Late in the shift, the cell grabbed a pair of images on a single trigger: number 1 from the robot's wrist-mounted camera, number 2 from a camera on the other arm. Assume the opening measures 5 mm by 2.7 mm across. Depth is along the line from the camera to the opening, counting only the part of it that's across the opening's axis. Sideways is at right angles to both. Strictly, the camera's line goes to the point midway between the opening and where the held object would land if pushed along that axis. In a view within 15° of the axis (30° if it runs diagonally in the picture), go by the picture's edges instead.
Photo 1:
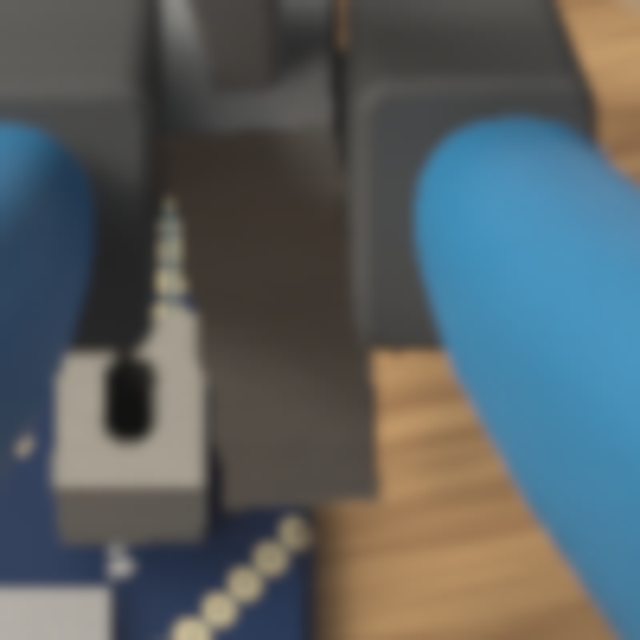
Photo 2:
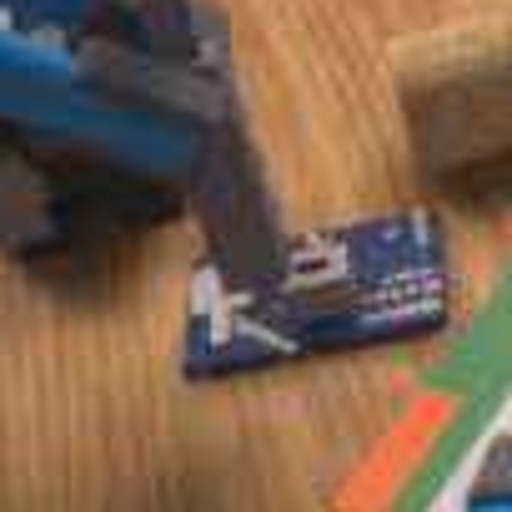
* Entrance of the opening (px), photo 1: (129, 398)
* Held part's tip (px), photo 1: (307, 469)
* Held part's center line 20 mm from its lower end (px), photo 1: (278, 265)
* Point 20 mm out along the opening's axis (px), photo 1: (115, 192)
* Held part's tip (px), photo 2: (269, 305)
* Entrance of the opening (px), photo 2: (311, 266)
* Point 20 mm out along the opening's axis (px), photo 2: (272, 151)
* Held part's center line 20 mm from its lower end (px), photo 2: (226, 181)
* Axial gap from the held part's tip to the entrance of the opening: 2.2 mm
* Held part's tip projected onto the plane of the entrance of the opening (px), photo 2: (274, 317)
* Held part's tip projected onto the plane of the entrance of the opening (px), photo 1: (307, 489)
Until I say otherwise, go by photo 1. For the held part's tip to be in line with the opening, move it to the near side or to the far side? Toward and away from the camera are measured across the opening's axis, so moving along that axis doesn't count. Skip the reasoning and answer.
Far side
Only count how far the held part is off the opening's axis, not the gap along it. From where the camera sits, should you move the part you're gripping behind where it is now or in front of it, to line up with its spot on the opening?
Behind
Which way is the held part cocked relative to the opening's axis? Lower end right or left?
Right
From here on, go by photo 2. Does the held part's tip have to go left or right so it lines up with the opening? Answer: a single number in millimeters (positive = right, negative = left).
7.0
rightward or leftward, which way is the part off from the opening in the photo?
leftward
